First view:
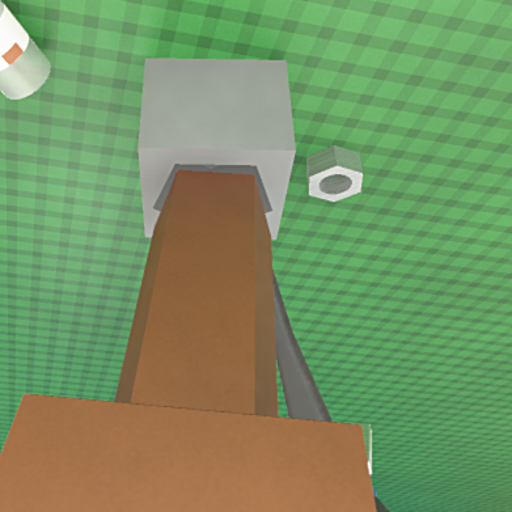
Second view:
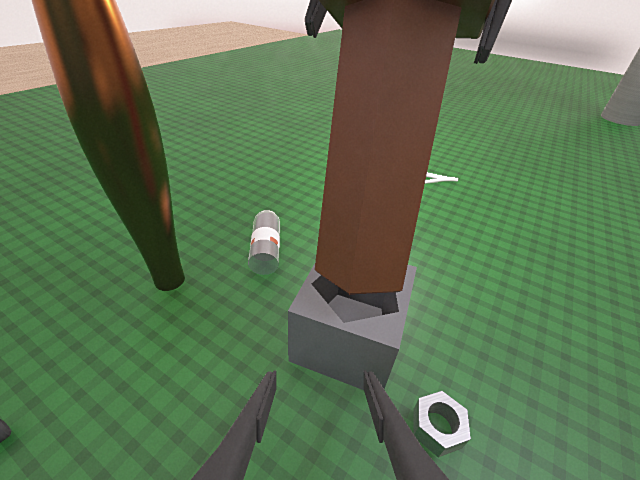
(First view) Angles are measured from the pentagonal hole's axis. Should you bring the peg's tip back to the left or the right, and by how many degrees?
The left, 3°
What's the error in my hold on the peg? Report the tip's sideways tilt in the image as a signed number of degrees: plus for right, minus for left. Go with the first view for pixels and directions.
3°
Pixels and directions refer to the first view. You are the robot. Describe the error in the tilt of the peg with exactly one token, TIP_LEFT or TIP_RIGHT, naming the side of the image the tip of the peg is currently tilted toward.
TIP_RIGHT
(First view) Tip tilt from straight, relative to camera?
22° away from the camera.
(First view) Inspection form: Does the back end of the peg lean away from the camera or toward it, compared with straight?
The back end leans 22° toward the camera.
